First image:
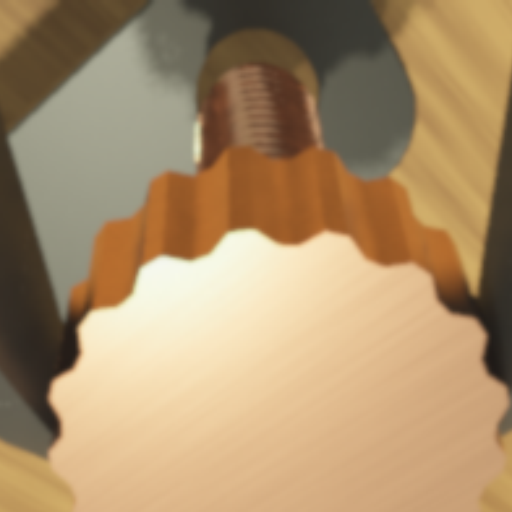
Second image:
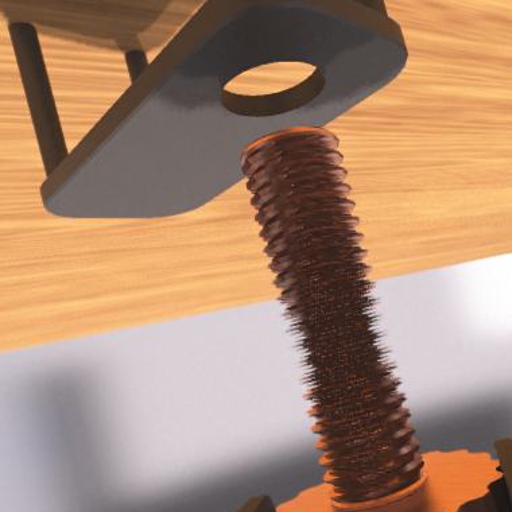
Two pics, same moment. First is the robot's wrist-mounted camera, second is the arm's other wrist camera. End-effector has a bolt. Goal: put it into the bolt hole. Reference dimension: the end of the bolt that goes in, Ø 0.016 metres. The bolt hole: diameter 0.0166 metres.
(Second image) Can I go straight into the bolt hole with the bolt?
Yes. It's lined up and straight, so guide it straight in.
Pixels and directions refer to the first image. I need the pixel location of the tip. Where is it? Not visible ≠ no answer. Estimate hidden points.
(259, 130)
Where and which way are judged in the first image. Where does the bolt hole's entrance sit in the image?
(257, 103)
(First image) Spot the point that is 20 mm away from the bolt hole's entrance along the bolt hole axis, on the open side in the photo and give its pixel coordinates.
(261, 167)
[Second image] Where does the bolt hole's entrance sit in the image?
(273, 91)
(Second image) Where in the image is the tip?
(288, 147)
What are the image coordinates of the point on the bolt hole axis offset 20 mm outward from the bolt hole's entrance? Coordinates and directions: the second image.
(306, 214)
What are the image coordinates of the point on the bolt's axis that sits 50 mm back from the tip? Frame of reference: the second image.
(371, 459)
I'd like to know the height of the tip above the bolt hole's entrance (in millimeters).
9.1 mm
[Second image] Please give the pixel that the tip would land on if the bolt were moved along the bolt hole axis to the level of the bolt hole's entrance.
(273, 91)
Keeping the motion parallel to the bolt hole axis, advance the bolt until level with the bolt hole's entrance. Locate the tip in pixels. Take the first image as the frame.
(257, 102)
